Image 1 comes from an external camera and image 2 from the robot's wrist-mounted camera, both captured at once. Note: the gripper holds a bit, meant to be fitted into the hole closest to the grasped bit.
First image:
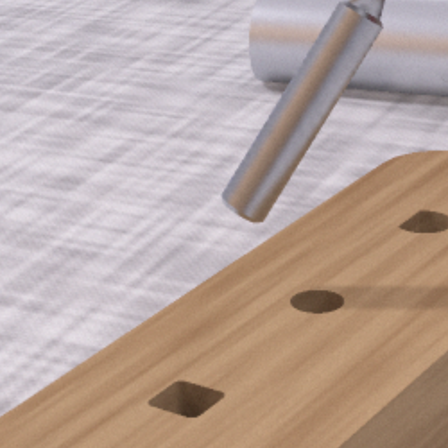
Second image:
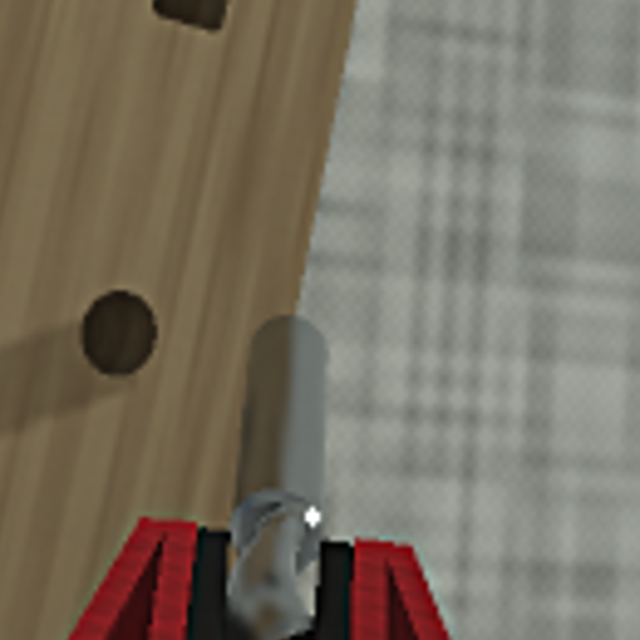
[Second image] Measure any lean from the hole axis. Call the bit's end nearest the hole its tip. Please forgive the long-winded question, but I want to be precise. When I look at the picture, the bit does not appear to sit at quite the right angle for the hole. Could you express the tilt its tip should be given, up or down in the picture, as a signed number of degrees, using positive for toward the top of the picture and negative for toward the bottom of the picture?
-24°
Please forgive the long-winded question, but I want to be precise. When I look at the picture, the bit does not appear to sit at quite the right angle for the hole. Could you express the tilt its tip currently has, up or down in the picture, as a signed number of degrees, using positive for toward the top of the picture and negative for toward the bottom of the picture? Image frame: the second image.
+24°
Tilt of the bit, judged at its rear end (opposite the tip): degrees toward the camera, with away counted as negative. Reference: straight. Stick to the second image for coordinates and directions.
26°
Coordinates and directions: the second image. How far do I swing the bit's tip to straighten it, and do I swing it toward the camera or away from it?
26°, toward the camera
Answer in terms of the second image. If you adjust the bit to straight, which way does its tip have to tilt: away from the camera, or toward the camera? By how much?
Toward the camera, 26 degrees
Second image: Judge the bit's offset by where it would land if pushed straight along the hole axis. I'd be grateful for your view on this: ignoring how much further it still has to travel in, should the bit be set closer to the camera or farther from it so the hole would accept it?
closer
